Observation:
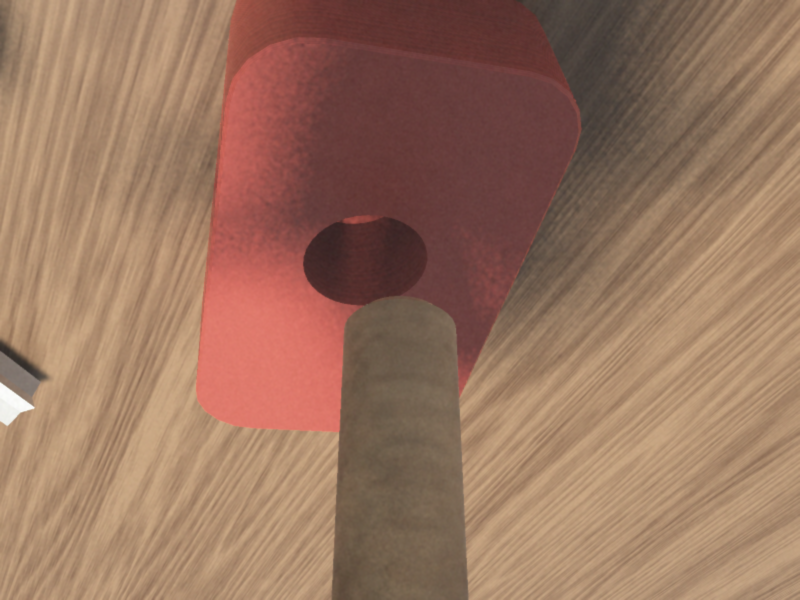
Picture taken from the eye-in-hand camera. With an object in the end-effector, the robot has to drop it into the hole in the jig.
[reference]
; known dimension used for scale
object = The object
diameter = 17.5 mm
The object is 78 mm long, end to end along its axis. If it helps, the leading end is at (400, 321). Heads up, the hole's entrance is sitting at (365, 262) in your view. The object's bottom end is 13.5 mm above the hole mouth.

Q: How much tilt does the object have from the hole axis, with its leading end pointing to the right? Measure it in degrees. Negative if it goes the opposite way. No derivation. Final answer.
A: 6.8
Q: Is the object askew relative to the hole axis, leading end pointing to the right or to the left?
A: Right
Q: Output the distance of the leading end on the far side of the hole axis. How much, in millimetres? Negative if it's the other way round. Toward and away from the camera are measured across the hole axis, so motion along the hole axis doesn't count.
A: 0.5
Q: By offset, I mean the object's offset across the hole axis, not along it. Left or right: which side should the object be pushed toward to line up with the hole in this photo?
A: left
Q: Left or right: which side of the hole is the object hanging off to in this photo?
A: right
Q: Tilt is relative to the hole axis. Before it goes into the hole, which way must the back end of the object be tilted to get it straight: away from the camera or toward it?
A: The back end must be tilted 7.4° toward the camera.
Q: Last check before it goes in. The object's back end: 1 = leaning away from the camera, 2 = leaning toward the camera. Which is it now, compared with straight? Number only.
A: 1
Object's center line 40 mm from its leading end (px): (400, 576)
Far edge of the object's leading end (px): (403, 343)
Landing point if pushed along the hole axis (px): (391, 261)
